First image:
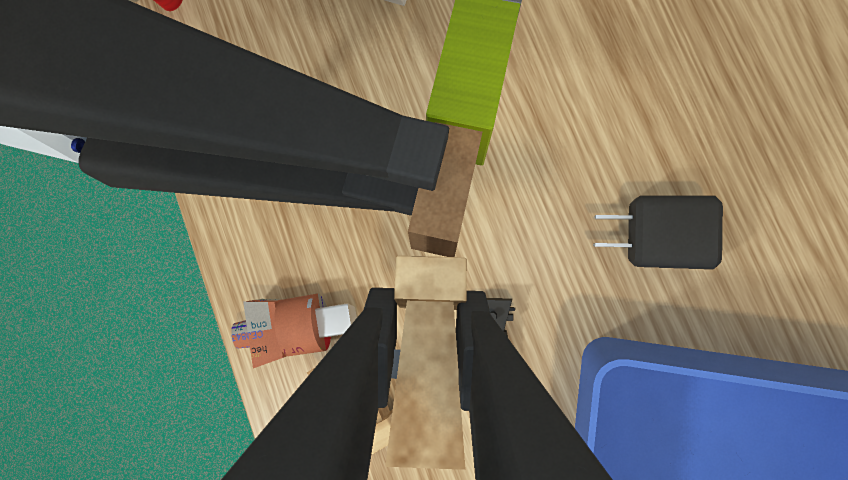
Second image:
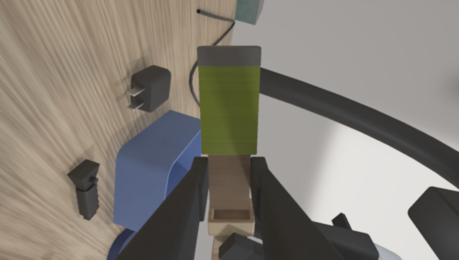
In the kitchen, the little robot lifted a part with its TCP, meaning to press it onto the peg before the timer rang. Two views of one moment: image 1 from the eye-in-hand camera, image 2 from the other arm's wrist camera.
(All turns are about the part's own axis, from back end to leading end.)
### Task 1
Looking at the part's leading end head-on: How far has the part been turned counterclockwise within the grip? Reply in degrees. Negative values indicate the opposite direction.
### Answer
0
